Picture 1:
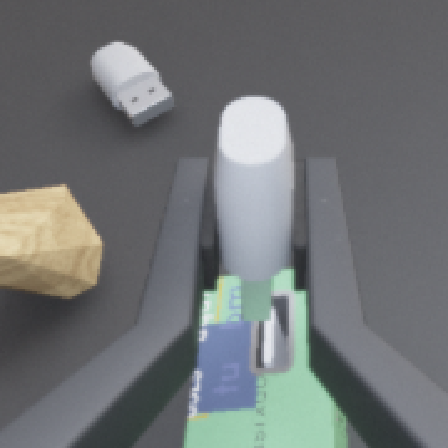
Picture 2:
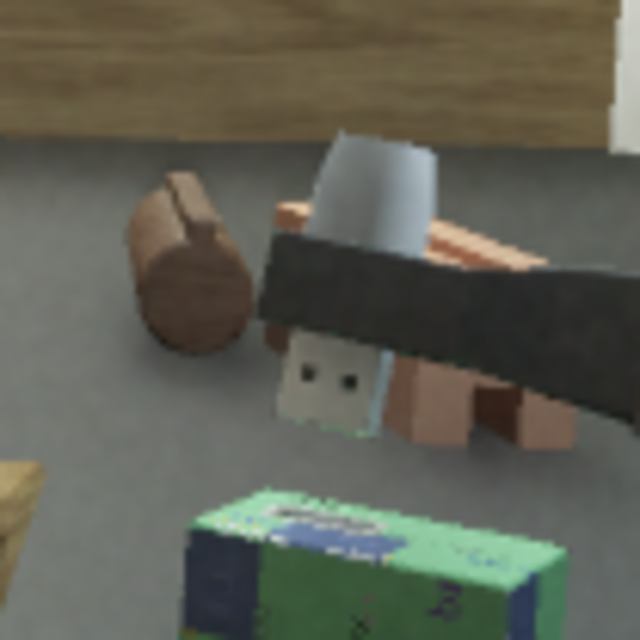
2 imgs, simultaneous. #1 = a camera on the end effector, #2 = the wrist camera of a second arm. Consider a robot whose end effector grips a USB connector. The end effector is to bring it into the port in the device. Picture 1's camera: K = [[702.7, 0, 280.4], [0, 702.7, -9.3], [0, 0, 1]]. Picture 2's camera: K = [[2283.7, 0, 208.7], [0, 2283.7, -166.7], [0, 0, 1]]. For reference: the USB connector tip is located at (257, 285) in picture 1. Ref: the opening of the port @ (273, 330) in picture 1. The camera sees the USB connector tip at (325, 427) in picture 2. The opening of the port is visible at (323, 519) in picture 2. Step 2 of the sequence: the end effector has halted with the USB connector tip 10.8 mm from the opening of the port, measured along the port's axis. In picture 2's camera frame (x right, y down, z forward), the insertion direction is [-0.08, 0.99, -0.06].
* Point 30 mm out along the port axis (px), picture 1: (228, 205)
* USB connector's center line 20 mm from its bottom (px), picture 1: (255, 202)
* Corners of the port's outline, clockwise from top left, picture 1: (259, 297), (288, 294), (287, 366), (255, 369)
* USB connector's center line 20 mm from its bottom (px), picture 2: (360, 262)
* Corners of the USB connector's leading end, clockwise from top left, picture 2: (273, 414), (286, 417), (377, 439), (365, 437)
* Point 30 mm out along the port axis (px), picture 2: (343, 267)
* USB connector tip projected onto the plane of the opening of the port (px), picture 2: (318, 518)
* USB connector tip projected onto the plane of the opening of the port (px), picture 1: (272, 326)
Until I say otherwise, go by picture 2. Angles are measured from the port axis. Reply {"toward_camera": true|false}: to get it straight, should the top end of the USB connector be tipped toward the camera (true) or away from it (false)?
{"toward_camera": true}
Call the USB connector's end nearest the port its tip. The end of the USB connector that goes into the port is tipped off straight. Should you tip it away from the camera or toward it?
away
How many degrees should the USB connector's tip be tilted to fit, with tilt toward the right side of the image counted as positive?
8°
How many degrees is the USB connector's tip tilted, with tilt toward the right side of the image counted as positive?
-8°
